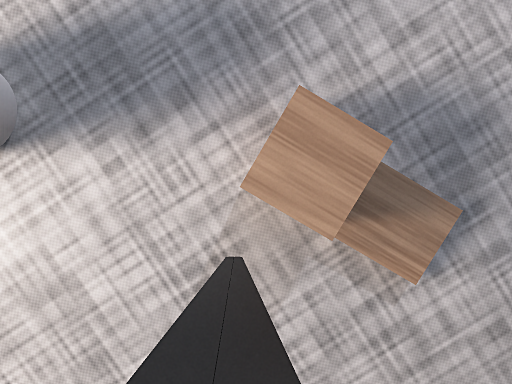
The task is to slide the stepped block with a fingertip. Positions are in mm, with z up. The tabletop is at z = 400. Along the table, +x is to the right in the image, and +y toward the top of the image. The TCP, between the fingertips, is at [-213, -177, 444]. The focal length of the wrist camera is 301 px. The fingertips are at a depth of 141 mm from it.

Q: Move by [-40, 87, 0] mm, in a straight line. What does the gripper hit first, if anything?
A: Nothing

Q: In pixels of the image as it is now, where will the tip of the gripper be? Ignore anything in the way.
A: [145, 71]
